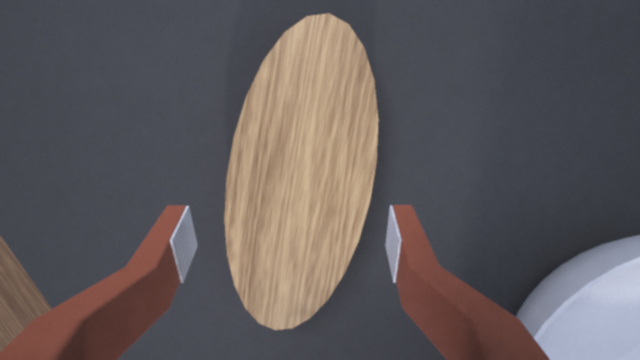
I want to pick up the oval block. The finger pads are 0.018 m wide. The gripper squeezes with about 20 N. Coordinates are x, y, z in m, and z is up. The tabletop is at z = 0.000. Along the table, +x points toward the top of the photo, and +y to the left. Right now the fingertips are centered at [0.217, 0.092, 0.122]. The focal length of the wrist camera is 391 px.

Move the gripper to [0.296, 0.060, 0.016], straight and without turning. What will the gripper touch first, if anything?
The oval block

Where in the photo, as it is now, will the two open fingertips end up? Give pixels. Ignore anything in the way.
[298, 14] and [420, 14]

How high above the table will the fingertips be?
0.016 m

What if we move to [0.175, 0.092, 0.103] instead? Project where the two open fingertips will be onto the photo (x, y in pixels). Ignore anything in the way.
[216, 301] and [375, 301]

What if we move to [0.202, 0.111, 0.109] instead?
[156, 248] and [328, 248]

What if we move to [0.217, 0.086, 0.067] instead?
[241, 180] and [380, 180]

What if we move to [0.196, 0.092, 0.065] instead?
[232, 220] and [366, 220]

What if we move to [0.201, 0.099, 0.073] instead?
[211, 217] and [352, 216]

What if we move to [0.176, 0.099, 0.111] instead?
[192, 309] and [359, 309]

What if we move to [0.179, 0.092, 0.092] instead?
[222, 278] and [372, 278]
